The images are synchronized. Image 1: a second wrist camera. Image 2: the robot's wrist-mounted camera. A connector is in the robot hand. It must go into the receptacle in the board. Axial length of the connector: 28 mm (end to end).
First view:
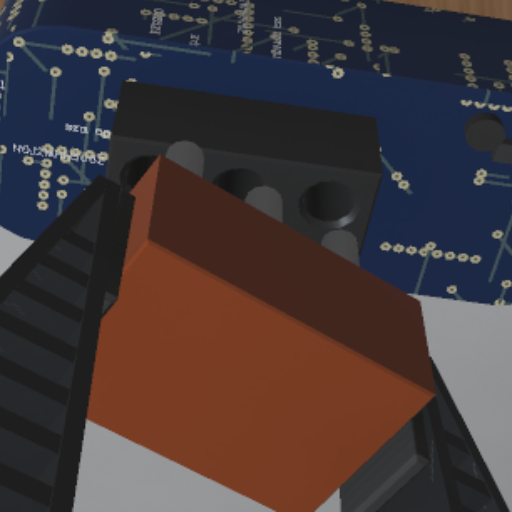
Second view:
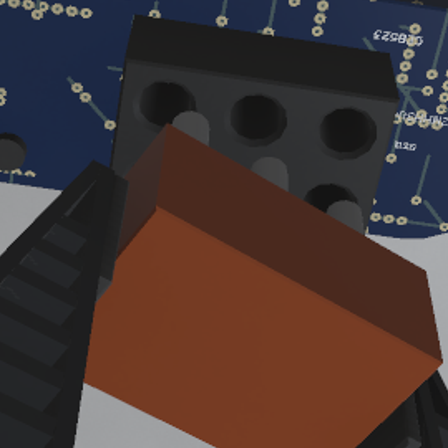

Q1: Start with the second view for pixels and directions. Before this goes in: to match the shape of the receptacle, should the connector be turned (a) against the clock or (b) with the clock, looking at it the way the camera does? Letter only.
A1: a
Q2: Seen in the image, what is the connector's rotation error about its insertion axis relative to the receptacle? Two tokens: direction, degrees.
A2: clockwise 25.1
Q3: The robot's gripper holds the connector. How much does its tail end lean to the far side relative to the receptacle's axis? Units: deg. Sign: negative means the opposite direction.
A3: 2.3
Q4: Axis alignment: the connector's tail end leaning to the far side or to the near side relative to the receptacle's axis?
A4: far side
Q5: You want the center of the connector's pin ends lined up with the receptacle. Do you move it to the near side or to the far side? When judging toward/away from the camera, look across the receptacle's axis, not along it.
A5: near side
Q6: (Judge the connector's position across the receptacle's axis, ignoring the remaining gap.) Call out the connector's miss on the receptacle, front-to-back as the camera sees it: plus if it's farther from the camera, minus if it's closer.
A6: +3.5 mm
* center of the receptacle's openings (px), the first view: (233, 226)
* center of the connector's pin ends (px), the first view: (237, 231)
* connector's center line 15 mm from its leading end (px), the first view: (233, 311)
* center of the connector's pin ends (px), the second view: (242, 202)
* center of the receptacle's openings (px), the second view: (247, 158)
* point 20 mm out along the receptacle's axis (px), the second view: (246, 251)
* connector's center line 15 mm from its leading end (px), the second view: (240, 280)
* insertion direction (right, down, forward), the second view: [0.00, -0.42, 0.91]
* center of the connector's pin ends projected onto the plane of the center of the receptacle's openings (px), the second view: (242, 180)
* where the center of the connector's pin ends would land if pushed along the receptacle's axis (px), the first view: (238, 206)
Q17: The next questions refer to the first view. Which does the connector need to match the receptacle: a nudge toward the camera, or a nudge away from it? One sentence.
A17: It needs a nudge away from the camera.
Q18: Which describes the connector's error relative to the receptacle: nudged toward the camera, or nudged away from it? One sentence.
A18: It's nudged toward the camera.
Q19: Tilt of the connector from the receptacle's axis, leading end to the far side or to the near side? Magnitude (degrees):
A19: 2.3° to the far side
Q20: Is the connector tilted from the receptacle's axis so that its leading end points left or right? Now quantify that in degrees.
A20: 0.2° left
